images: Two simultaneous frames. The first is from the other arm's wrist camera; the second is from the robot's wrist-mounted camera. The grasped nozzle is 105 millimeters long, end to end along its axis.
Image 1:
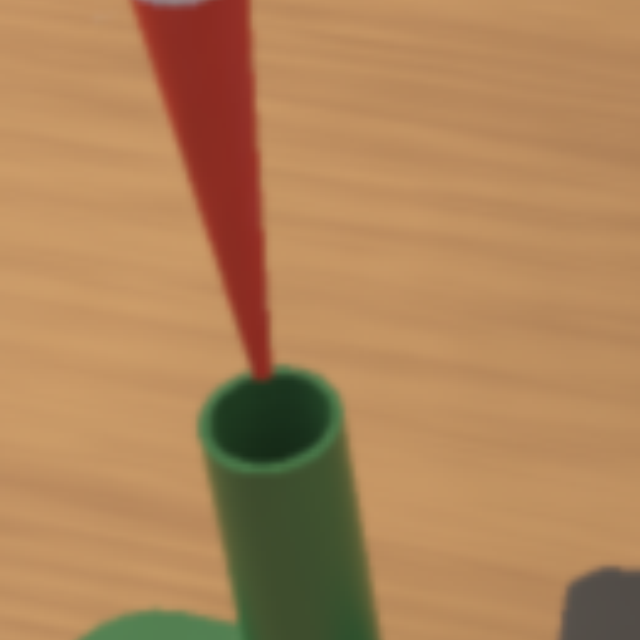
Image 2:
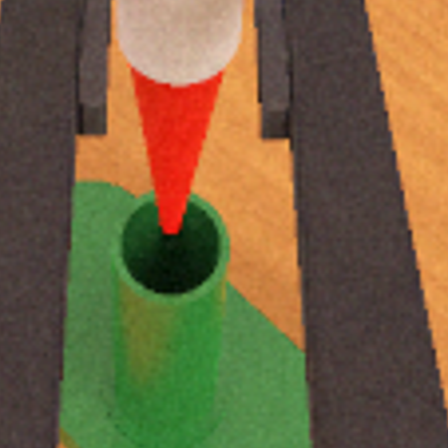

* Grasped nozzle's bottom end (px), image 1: (261, 370)
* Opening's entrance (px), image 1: (270, 418)
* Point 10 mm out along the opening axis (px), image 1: (257, 351)
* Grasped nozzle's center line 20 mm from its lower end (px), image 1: (235, 231)
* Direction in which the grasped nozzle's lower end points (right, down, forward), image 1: [0.06, 0.75, 0.66]
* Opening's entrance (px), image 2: (170, 245)
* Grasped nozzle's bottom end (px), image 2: (170, 225)
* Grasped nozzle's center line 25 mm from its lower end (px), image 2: (173, 144)
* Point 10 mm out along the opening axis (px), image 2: (171, 215)
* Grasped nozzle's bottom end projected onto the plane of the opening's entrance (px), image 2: (169, 246)
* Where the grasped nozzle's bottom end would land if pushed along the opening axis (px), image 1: (270, 417)
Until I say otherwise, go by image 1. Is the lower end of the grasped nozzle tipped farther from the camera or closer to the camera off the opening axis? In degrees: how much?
0°
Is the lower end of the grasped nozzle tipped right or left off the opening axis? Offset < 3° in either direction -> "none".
none
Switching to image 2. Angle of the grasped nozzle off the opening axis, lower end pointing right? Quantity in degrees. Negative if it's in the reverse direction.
0
